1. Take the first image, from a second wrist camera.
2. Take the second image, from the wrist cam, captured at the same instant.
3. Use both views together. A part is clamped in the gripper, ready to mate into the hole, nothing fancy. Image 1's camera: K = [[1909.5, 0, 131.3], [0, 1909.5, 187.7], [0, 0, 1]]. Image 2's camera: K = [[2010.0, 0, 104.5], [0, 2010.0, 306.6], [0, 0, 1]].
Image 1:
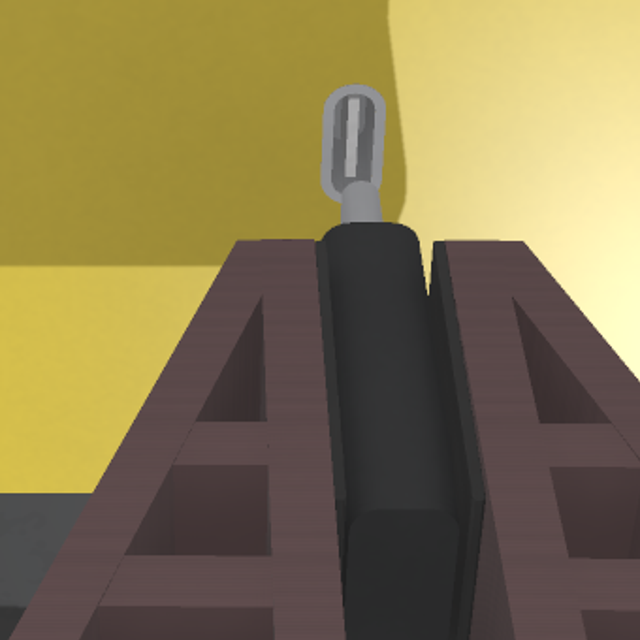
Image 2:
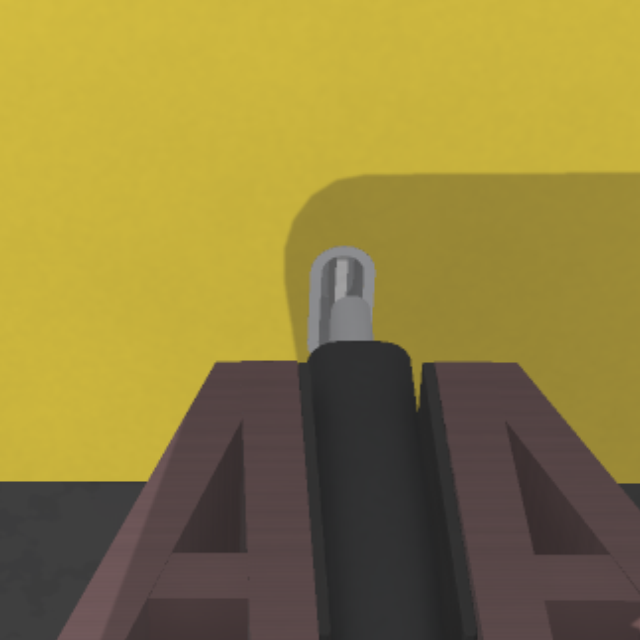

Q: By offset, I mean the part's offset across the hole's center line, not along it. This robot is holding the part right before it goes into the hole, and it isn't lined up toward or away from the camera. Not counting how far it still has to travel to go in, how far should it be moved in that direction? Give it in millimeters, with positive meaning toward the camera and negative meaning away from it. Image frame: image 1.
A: +2 mm
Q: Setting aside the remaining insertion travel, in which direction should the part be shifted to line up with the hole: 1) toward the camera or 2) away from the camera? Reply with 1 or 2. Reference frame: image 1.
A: 1
